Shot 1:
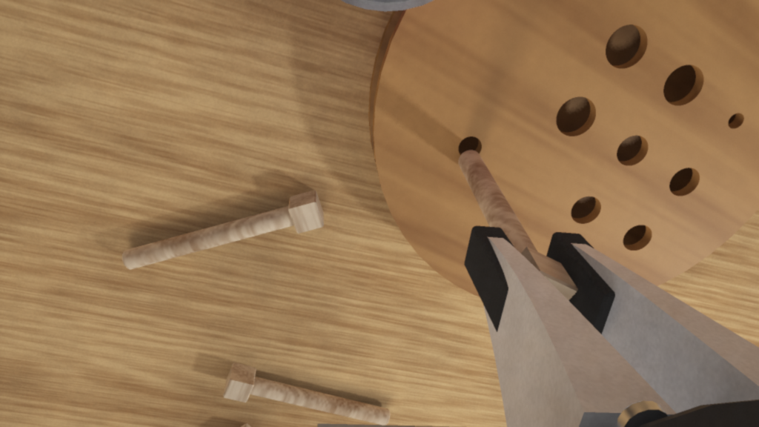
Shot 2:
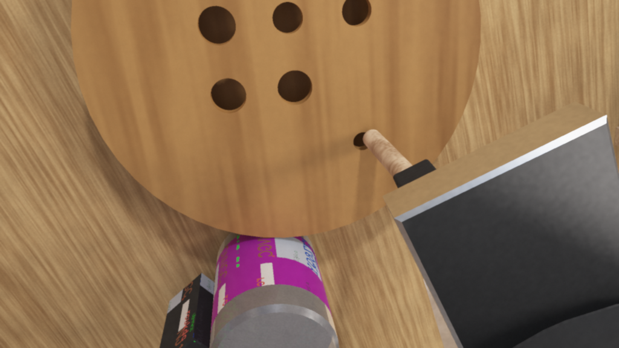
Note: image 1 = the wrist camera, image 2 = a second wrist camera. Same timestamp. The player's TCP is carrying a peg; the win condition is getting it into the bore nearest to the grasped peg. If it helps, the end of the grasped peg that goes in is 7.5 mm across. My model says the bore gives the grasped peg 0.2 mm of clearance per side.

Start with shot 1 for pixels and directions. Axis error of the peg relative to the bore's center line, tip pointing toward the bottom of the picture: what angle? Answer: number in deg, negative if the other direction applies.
-1.7

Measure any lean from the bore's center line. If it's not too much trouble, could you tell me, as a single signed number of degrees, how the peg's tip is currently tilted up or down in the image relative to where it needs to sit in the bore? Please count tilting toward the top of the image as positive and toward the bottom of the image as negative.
+1.7°

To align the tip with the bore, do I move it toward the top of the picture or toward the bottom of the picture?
Up
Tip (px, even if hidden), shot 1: (469, 159)
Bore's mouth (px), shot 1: (470, 147)
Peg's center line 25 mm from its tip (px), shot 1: (487, 193)
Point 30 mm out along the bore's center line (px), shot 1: (495, 184)
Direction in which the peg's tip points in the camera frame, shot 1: [-0.07, -0.48, 0.87]
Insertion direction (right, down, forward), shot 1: [-0.10, -0.45, 0.89]
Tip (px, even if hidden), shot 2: (371, 137)
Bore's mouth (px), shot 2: (362, 141)
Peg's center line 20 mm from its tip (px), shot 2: (387, 155)
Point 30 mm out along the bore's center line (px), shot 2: (383, 169)
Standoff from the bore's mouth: 1.3 mm
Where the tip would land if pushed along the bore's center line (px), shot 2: (370, 136)
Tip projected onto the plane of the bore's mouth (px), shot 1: (468, 158)

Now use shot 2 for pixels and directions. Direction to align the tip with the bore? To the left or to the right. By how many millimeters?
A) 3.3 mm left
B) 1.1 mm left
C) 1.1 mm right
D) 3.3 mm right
A

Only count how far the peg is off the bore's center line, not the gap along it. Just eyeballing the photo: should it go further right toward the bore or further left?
It should go further left.
